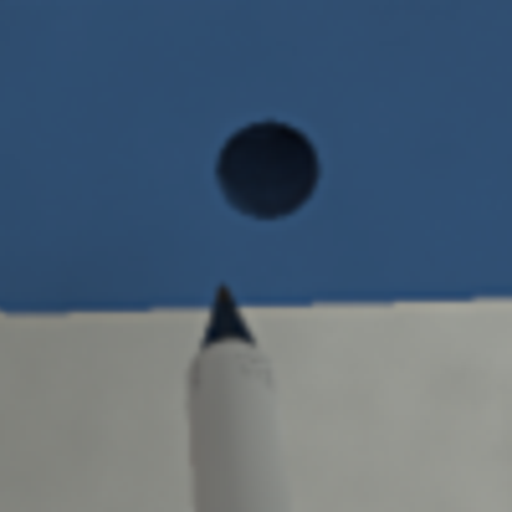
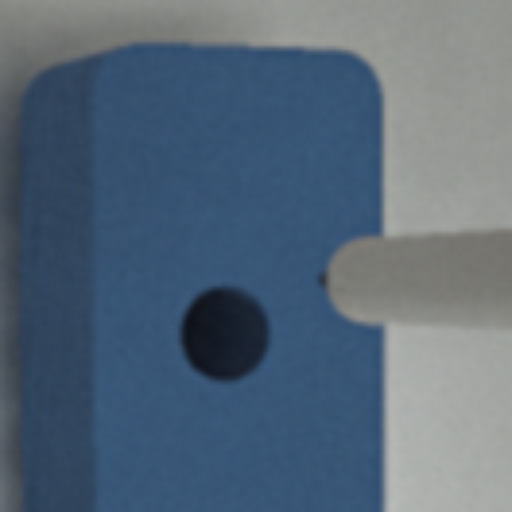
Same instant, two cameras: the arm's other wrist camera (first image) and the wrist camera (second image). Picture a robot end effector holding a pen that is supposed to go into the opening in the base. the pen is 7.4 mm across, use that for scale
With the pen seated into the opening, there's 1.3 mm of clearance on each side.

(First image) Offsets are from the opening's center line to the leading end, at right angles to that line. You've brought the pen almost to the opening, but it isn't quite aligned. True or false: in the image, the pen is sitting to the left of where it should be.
True
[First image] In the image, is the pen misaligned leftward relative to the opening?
Yes
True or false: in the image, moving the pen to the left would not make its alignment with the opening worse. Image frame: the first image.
False
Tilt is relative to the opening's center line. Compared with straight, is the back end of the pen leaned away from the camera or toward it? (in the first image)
Away from the camera
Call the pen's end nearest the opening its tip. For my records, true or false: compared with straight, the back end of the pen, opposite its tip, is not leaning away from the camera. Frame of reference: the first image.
False
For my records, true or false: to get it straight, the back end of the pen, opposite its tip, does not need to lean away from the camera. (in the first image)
True
